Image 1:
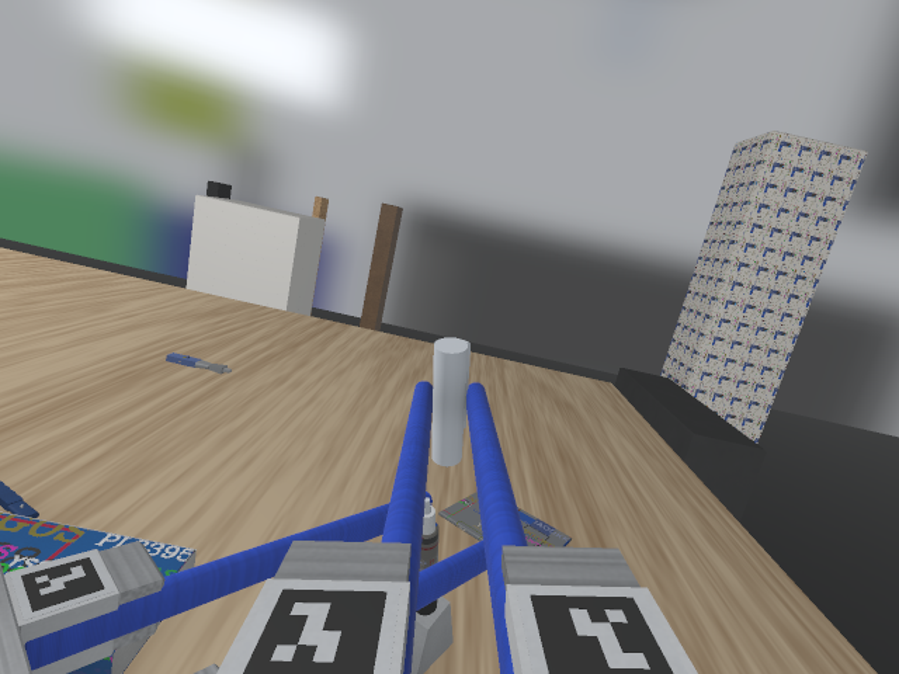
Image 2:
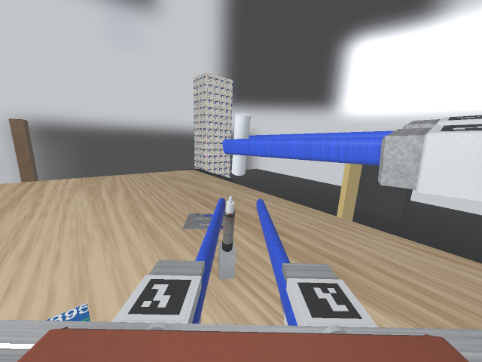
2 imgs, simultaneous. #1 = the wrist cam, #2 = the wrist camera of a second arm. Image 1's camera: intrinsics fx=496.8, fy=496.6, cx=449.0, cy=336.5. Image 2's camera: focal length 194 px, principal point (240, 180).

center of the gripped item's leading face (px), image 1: (446, 456)
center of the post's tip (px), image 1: (426, 499)
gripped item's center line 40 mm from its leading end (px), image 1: (450, 350)
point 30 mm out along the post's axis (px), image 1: (427, 429)
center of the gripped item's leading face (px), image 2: (238, 172)
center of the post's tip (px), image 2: (230, 196)
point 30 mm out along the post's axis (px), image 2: (233, 161)
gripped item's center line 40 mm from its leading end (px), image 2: (243, 117)
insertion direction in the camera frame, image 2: [-0.08, 0.86, 0.50]
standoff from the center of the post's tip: 19.0 mm
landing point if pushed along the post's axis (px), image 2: (236, 194)
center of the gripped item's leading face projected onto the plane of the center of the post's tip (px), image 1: (445, 499)

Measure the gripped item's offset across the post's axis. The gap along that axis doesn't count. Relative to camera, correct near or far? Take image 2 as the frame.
Near

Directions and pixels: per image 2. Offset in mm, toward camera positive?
-4.5 mm

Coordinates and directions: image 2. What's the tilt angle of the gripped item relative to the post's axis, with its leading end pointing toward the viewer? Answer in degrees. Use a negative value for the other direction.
0
